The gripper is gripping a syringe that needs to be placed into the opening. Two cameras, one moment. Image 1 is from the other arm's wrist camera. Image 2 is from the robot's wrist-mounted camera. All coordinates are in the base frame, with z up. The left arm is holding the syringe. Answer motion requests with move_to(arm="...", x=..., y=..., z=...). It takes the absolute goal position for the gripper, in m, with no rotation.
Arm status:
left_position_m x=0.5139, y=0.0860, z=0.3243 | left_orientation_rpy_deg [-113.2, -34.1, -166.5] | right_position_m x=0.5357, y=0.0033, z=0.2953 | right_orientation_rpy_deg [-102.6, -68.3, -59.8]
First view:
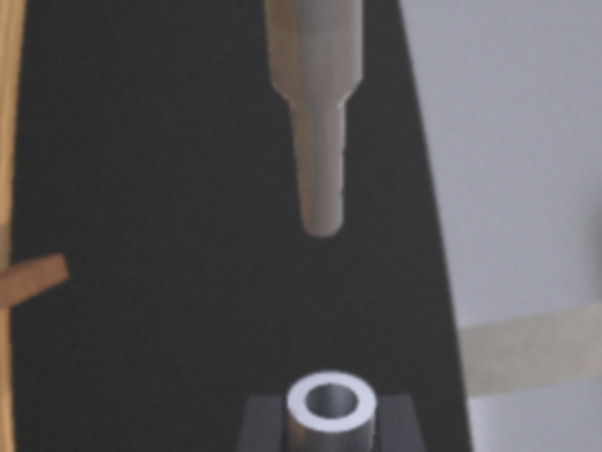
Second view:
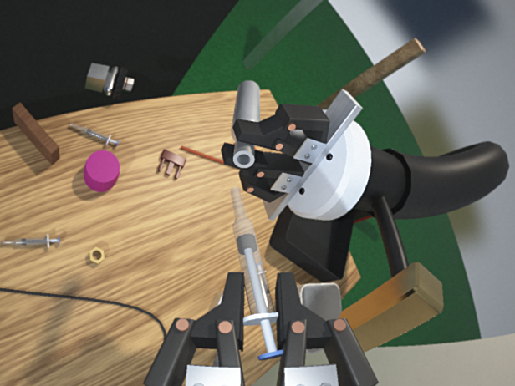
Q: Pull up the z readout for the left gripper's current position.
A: 0.3243 m
